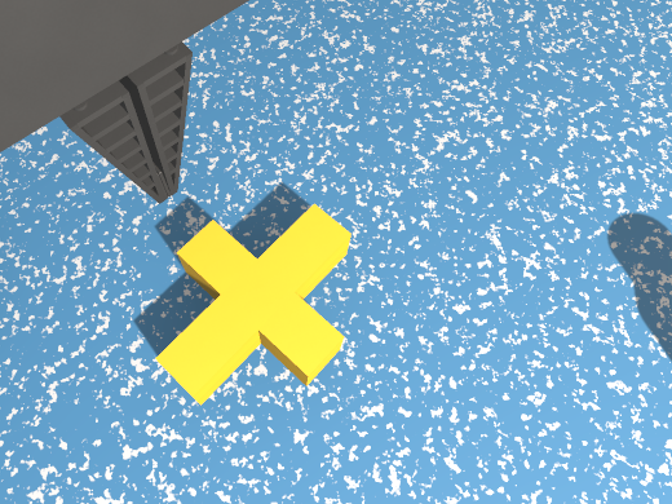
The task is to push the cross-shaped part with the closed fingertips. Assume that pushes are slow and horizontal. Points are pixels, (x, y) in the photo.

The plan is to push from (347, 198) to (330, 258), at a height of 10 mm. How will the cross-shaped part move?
It slides, and turns clockwise by about 10° (seen from above).
